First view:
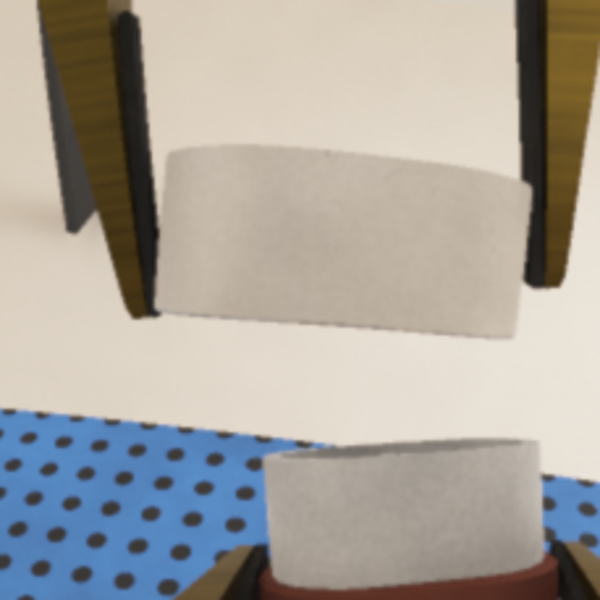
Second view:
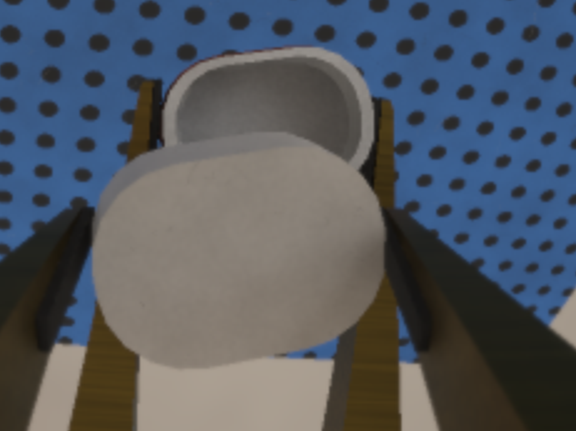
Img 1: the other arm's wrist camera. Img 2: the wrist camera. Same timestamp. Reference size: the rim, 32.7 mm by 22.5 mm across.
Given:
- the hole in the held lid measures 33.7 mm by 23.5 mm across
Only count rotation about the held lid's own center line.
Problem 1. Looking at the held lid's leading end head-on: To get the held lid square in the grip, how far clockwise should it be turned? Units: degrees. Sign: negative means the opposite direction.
-8
